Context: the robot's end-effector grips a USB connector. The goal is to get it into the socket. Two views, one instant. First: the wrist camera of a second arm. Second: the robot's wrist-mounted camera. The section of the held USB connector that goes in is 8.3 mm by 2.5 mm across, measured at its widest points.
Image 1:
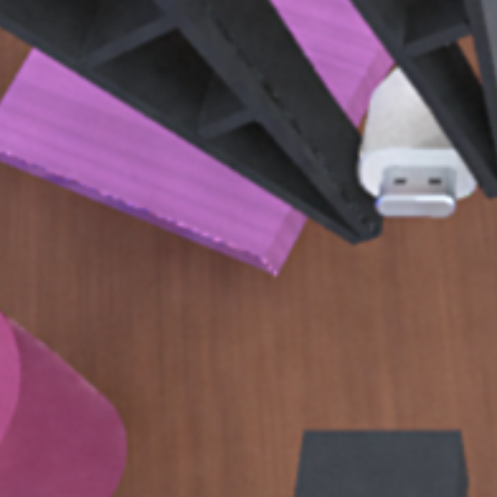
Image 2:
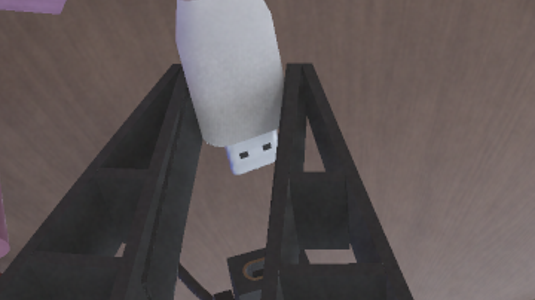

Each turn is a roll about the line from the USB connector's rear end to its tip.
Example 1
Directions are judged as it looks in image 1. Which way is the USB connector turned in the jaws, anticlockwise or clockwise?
Clockwise
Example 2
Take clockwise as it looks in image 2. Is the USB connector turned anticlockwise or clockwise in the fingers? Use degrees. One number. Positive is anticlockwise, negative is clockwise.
26
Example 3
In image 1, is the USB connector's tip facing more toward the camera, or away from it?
Toward
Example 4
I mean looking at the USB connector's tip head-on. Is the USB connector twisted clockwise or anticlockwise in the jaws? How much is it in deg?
Clockwise, 26°
